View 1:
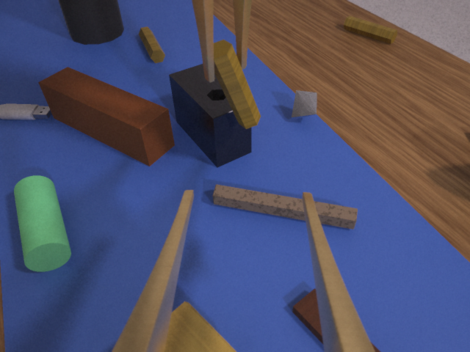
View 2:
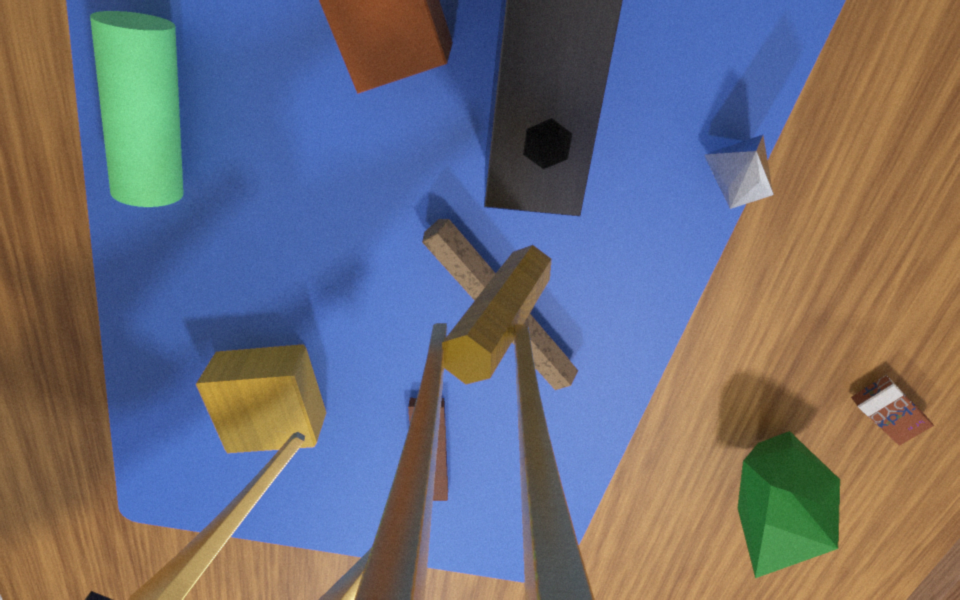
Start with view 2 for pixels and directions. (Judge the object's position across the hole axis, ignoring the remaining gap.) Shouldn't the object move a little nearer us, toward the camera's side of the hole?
Yes

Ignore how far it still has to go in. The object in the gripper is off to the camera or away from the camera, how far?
Away from the camera, 37.5 mm.

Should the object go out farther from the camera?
No

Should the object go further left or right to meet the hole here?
right

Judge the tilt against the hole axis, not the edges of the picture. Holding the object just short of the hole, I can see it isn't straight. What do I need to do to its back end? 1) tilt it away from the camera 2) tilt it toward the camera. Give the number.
1

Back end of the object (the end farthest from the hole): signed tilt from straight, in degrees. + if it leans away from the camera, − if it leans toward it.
-7°

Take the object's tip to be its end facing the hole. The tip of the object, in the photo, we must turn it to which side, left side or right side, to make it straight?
left

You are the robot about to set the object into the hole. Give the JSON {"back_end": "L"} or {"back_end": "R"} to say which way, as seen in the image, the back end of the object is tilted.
{"back_end": "L"}

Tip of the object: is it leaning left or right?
Right.

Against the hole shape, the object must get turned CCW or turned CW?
CW
